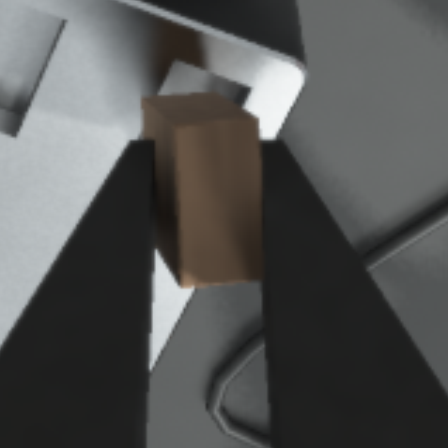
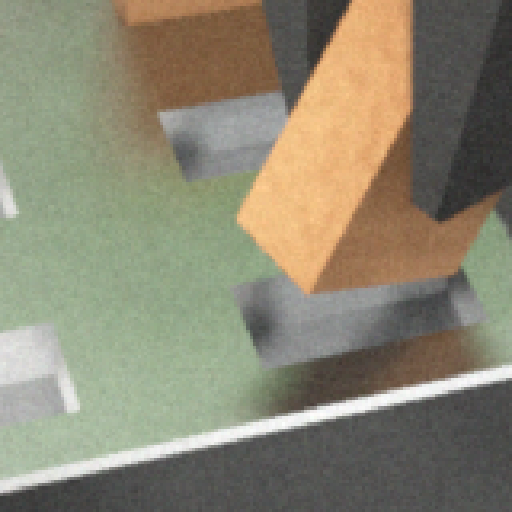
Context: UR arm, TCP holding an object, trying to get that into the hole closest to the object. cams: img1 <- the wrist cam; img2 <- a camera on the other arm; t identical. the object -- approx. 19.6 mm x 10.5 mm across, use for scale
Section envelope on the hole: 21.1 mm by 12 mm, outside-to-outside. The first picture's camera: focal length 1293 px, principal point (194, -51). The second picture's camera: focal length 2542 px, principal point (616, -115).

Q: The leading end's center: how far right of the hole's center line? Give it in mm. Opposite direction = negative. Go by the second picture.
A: -1
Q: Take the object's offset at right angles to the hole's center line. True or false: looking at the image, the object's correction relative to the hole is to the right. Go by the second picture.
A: True
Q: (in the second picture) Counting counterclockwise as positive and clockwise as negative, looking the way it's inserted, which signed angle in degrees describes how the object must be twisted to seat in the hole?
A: -23°
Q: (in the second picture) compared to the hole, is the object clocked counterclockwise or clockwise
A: counterclockwise
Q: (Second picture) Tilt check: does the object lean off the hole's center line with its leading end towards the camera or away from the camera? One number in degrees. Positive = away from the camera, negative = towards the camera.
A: -8
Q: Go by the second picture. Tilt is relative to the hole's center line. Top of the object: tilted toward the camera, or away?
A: Away
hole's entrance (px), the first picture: (185, 131)
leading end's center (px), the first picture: (181, 163)
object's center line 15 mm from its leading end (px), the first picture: (200, 182)
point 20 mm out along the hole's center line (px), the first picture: (184, 216)
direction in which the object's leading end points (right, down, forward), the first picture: [-0.17, -0.01, 0.98]
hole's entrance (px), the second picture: (359, 303)
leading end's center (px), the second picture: (346, 250)
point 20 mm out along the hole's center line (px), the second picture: (360, 124)
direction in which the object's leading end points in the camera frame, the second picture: [-0.47, 0.83, 0.30]
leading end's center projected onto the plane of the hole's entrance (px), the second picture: (345, 305)
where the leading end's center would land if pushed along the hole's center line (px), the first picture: (181, 138)
